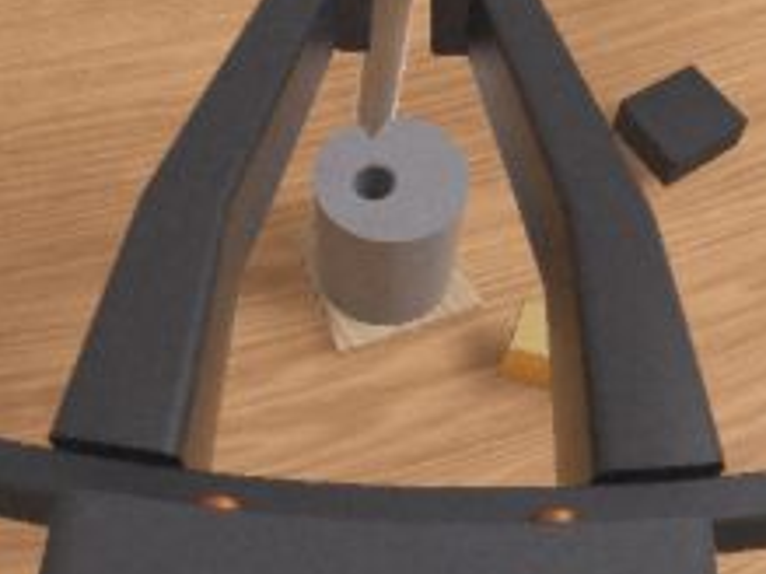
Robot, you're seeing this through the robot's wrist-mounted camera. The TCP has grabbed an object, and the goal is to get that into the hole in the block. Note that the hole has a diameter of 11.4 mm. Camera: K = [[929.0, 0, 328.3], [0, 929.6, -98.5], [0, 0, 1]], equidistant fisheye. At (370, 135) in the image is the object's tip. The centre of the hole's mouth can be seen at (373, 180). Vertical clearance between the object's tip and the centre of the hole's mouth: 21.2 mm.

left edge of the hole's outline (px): (352, 179)
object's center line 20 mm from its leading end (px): (378, 85)
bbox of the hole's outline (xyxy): [352, 164, 394, 197]
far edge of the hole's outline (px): (374, 164)
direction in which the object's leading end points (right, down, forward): [-0.06, 0.79, 0.62]
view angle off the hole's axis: 35.0 degrees
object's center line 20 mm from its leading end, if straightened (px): (372, 84)
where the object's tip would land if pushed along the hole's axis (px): (369, 183)
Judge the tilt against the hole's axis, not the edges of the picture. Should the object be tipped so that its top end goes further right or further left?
left
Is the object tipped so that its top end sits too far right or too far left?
right
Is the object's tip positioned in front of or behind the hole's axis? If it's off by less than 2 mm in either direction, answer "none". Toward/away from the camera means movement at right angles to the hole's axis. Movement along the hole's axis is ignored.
none
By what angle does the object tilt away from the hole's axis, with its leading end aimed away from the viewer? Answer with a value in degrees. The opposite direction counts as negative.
0.0
